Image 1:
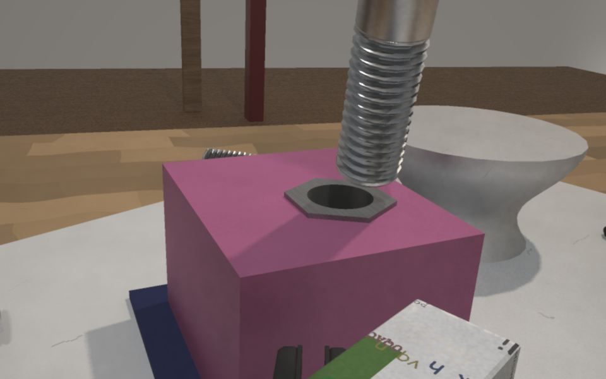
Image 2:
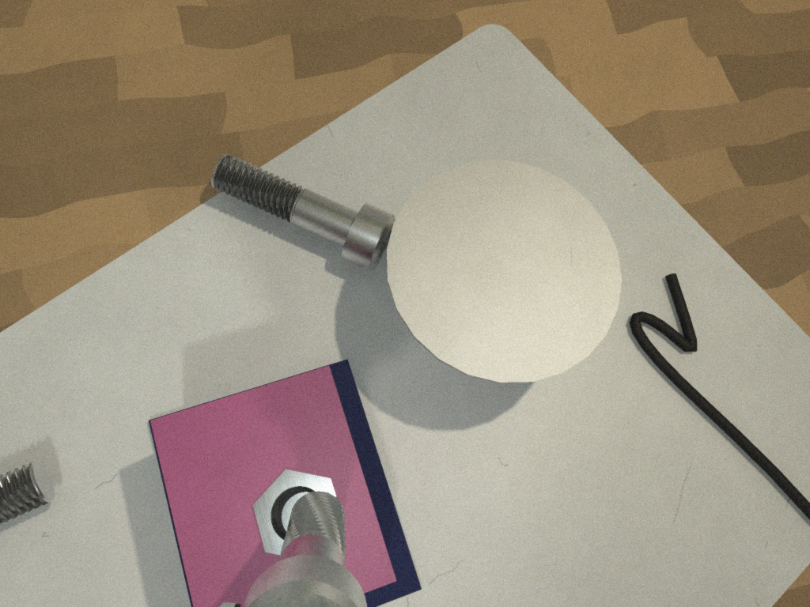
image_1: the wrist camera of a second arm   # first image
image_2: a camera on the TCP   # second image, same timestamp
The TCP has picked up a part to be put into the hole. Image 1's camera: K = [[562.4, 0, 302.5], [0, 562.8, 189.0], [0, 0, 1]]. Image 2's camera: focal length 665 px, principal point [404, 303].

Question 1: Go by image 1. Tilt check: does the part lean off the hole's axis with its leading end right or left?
Left
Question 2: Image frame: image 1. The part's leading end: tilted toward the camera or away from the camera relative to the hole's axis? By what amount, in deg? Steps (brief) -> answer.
If it were straight, the part would be seen about 72° from end-on
It's seen about 54° from end-on
Its tail end leans 72 - 54 = 18° toward the camera, so its leading end points away from the camera
Final answer: 18° away
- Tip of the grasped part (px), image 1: [367, 168]
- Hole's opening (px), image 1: [340, 196]
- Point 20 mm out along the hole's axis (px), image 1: [345, 133]
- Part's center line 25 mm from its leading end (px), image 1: [380, 96]
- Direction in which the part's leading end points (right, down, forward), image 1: [-0.07, 0.77, 0.63]
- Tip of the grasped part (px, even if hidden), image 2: [317, 516]
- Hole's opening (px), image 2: [298, 514]
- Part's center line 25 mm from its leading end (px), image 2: [314, 541]
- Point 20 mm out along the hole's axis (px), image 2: [295, 513]
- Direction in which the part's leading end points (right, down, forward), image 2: [-0.09, -0.01, 1.00]
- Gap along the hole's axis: 9.4 mm
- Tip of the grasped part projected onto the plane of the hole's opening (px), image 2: [318, 517]
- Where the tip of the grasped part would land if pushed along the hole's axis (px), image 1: [364, 197]
